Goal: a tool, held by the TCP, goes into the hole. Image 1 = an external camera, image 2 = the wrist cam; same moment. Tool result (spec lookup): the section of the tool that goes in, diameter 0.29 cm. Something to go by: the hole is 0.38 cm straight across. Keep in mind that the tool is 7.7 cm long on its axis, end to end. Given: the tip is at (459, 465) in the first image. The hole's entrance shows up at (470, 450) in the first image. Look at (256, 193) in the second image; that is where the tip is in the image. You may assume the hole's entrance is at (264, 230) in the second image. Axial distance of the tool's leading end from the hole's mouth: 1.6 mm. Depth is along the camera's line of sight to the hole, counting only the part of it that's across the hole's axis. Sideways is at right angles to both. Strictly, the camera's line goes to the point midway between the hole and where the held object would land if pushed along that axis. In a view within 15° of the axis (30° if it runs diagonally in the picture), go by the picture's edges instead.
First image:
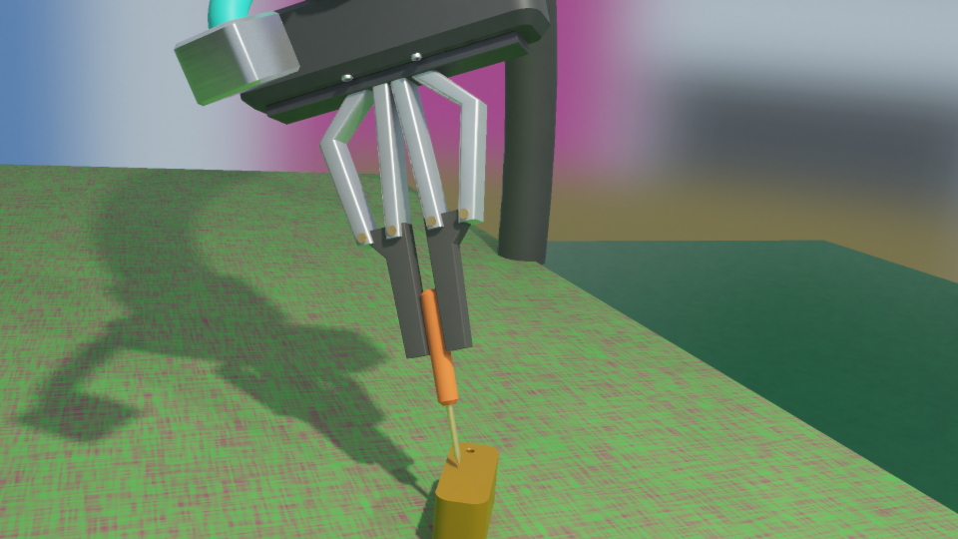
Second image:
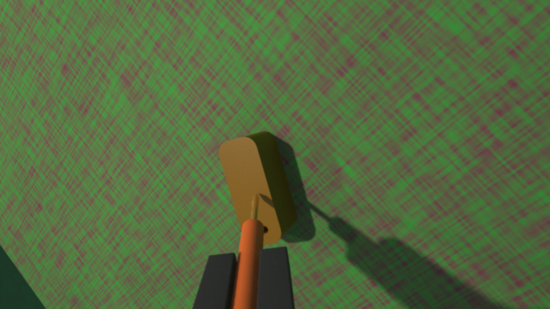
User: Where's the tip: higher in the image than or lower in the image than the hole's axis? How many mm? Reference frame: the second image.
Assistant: 16.6 mm higher
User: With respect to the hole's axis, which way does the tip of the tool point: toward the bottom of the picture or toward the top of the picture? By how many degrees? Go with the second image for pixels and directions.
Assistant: 25° up
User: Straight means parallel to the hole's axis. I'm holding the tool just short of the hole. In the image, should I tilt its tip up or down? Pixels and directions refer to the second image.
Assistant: Down
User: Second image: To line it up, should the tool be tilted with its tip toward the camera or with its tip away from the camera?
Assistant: Tilt it 8° with its tip toward the camera.
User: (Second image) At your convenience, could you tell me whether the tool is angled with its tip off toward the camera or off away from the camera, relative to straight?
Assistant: Away
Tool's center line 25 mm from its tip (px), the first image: (449, 407)
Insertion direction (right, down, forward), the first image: [-0.08, 0.97, 0.25]
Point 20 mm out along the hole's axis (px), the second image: (246, 246)
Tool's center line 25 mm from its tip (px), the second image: (253, 223)
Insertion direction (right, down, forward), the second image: [0.38, -0.17, 0.91]
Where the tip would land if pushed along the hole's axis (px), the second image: (257, 192)
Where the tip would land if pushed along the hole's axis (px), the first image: (459, 468)
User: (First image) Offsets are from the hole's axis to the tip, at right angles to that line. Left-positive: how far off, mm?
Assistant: 4.1 mm
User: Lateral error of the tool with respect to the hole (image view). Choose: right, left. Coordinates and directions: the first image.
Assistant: Left
